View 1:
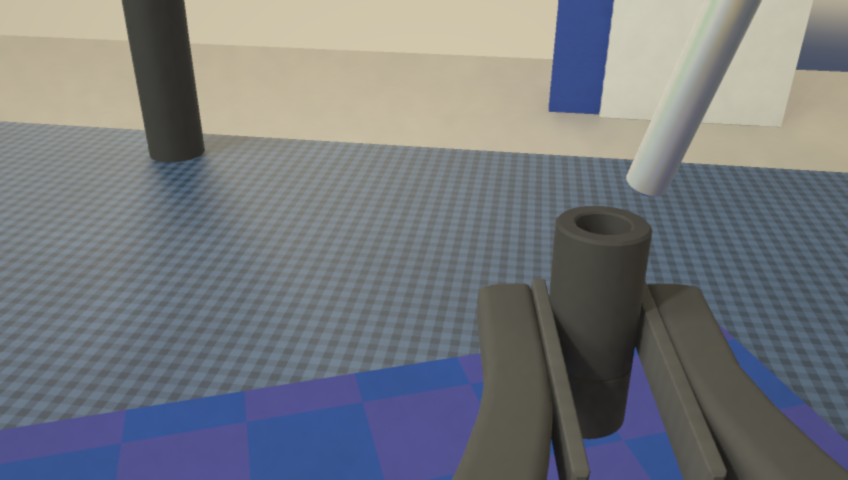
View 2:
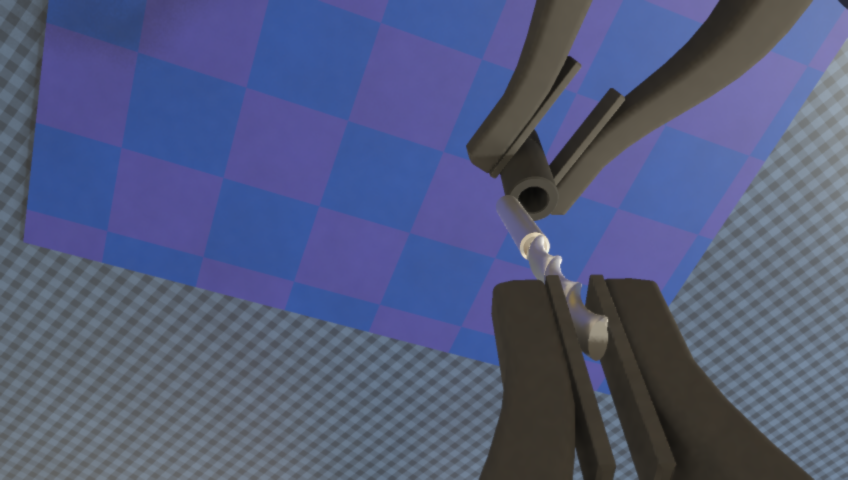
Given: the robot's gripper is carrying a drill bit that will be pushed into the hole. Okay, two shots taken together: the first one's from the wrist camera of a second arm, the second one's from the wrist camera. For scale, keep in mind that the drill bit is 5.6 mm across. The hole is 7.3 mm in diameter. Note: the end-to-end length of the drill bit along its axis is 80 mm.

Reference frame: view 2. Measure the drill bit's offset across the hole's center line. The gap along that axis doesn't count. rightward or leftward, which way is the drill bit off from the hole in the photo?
leftward

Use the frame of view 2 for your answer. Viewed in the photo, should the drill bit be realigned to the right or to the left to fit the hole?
Right

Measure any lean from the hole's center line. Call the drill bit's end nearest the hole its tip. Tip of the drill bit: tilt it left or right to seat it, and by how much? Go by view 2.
Right by 6°

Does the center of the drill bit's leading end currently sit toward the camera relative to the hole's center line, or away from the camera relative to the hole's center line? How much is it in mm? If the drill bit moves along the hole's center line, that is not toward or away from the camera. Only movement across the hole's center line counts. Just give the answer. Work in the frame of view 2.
toward, 2.7 mm

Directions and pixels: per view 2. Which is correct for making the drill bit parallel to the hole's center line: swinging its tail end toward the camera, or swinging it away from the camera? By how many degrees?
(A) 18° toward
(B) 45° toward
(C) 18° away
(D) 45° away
C

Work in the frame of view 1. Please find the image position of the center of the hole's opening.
[603, 222]

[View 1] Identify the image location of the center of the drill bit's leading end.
[645, 186]

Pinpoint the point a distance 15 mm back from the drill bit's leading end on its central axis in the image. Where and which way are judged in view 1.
[691, 88]

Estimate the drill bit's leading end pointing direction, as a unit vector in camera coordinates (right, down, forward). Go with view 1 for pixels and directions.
[-0.17, 0.74, 0.64]

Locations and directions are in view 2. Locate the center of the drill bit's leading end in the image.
[507, 206]

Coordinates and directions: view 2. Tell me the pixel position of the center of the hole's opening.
[533, 200]

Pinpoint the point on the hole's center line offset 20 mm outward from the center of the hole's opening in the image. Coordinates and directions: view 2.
[546, 246]

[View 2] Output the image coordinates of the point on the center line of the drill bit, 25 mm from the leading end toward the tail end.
[525, 232]

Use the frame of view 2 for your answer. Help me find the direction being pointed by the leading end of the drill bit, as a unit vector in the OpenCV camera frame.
[-0.03, -0.26, 0.96]

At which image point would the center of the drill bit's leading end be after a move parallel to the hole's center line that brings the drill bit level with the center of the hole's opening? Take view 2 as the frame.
[505, 197]

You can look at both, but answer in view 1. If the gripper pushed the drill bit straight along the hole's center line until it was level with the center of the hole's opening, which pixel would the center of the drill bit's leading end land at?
[641, 212]

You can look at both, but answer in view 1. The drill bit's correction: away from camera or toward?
Toward the camera.

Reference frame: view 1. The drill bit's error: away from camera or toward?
Away from the camera.
